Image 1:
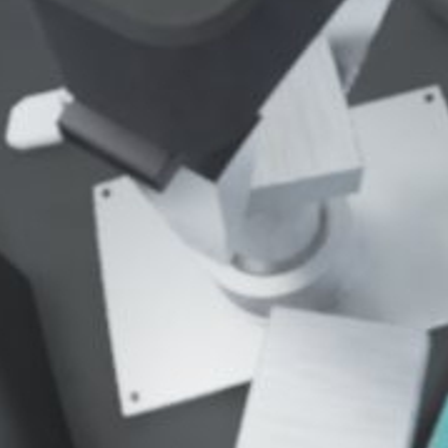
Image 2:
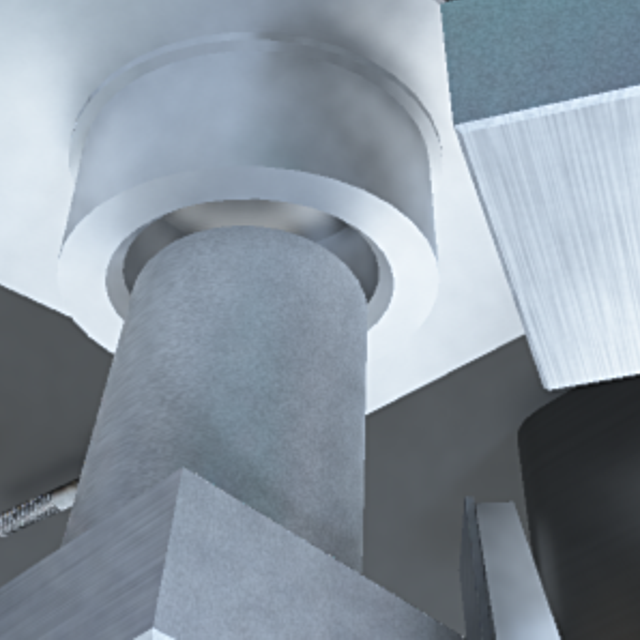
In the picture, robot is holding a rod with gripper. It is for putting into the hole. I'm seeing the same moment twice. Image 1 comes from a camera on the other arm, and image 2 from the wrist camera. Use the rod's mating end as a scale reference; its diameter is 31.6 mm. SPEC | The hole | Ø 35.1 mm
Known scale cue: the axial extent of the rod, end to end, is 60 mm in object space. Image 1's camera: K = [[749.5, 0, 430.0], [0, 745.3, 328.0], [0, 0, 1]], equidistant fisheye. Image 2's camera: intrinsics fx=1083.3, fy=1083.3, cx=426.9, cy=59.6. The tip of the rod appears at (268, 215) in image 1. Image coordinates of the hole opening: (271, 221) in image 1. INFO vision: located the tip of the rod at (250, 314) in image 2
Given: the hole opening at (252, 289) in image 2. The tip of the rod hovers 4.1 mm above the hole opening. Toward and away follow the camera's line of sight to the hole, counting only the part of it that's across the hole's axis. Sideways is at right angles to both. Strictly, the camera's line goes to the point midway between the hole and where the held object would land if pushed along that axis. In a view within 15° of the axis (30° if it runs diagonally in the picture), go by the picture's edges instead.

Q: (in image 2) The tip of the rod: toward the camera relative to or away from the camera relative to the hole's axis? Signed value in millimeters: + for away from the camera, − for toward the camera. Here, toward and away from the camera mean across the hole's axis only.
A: -0.1

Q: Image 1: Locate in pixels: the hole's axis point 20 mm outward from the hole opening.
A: (257, 190)

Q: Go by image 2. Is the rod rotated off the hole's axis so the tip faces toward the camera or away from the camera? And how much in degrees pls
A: away, 10.6°

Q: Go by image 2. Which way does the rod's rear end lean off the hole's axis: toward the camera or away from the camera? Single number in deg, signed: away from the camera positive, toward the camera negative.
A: -10.6

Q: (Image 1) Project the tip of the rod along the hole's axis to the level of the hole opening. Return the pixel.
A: (271, 221)

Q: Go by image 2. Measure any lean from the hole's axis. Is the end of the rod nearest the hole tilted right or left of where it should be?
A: right

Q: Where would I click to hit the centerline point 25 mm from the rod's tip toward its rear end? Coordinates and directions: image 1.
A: (266, 178)

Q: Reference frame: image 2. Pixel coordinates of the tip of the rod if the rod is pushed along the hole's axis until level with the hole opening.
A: (251, 289)

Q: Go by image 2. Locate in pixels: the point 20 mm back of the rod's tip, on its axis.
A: (232, 438)

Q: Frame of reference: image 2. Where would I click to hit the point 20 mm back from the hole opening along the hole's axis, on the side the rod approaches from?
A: (243, 425)

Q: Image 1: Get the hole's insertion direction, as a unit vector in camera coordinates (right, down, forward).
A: [0.01, 0.34, 0.94]

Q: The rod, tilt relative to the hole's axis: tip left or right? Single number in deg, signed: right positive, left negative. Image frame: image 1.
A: -8.5
